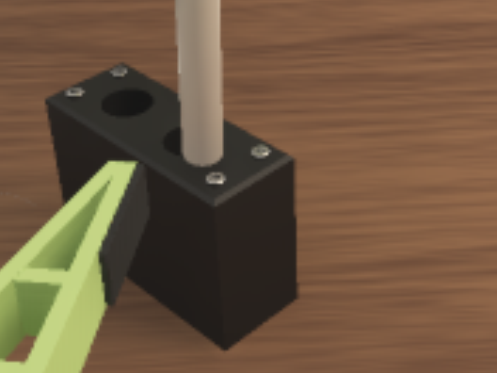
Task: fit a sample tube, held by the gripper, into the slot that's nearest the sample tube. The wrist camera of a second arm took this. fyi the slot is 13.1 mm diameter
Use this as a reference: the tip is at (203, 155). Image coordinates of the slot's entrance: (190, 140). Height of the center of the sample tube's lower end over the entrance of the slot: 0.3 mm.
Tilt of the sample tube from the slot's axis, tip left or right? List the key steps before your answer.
Tip at (203, 155)
30 mm back along its center line: (198, 40)
If it were straight, that would be at (194, 41)
The difference has a component of 4.9 px right
At about 4.68 px/mm, that's 4.9 / 4.68 = 1.0 mm
Its top leans asin(1.0 / 30) = 2° that way, so its tip points left
Answer: Left
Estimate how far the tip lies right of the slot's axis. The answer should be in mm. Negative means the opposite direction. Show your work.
Tip at (203, 155), slot at (190, 140)
Gap along the axis ≈ 0.3 mm
Pushed straight in, it lands at (203, 156)
Its miss has a component of 11.2 px right
Scale that way ≈ 4.31 px/mm
Offset = 11.2 / 4.31 = 2.6 mm
Answer: 2.6
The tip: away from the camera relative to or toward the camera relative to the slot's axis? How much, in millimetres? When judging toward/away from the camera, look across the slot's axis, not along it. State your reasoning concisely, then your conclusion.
Tip at (203, 155), slot at (190, 140)
Gap along the axis ≈ 0.3 mm
Pushed straight in, it lands at (203, 156)
Its miss has a component of 17.4 px toward the camera
Scale that way ≈ 2.45 px/mm
Offset = 17.4 / 2.45 = 7.1 mm
Answer: 7.1 mm toward
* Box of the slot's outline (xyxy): [162, 124, 218, 156]
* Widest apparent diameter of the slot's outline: 56 px
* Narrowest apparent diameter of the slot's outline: 31 px
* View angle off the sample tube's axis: 55 deg
